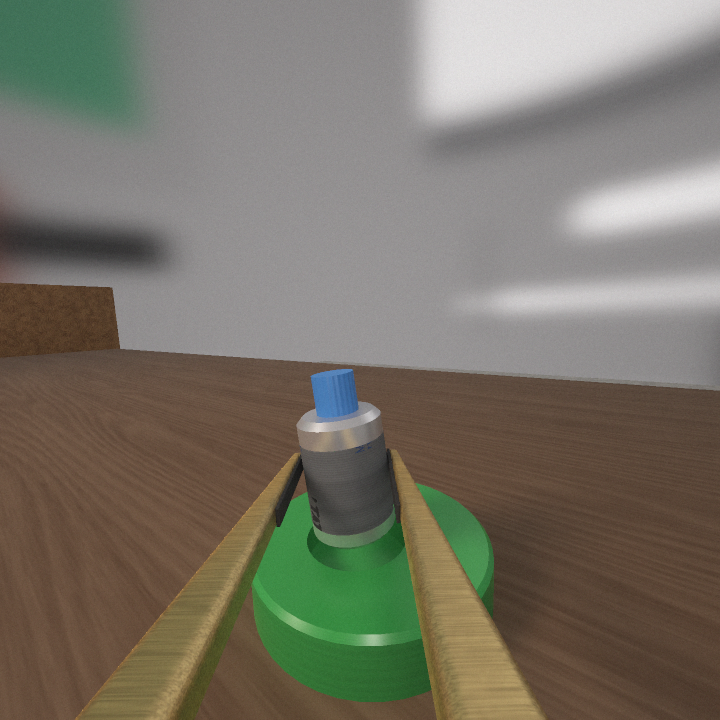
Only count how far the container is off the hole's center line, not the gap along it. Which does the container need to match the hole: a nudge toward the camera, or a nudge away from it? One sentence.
It needs a nudge away from the camera.

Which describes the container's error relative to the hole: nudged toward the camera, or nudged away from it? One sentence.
It's nudged toward the camera.

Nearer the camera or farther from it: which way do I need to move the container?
Farther from it.

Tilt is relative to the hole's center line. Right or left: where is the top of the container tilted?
left

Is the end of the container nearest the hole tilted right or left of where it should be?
right

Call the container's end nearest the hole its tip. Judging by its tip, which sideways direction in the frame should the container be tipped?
Left
